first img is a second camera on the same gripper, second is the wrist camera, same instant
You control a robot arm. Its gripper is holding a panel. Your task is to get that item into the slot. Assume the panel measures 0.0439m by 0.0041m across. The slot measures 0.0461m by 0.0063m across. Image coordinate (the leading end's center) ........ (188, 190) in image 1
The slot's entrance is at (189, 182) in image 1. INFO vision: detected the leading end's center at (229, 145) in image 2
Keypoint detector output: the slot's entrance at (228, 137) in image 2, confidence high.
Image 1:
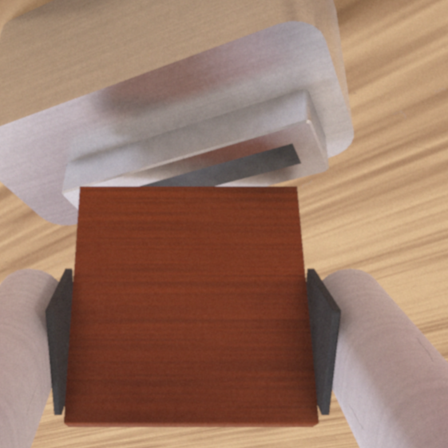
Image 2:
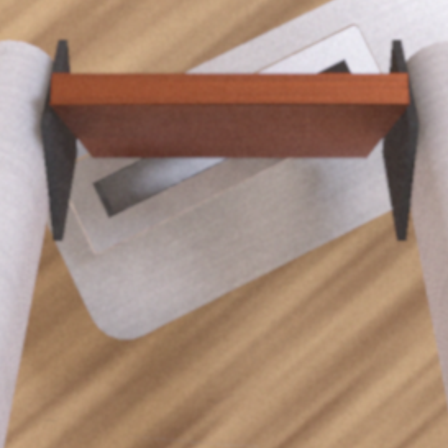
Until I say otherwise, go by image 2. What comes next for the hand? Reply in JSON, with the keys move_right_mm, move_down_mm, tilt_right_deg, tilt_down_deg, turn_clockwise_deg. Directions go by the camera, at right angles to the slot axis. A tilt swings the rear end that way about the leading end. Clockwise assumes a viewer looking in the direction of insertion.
{"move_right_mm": -0.1, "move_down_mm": -1.4, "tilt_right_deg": 3, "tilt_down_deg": 8, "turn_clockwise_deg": -26}

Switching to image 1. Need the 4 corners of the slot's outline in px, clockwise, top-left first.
(88, 200), (292, 143), (301, 163), (103, 215)

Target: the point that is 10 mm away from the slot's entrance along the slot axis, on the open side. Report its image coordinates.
(187, 222)

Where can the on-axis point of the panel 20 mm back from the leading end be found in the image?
(189, 281)

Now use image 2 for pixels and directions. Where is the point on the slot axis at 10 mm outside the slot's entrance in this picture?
(230, 136)

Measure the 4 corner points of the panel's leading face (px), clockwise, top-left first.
(93, 133), (366, 133), (366, 158), (92, 158)

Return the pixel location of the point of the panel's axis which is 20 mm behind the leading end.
(229, 125)

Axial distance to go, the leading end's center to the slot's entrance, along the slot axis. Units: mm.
3.2 mm

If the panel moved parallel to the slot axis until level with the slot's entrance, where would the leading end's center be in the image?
(228, 146)

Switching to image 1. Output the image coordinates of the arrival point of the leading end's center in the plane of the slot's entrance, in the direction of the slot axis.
(188, 178)

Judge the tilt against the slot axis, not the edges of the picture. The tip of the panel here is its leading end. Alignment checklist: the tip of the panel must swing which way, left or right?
right

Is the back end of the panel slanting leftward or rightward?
It slants rightward.
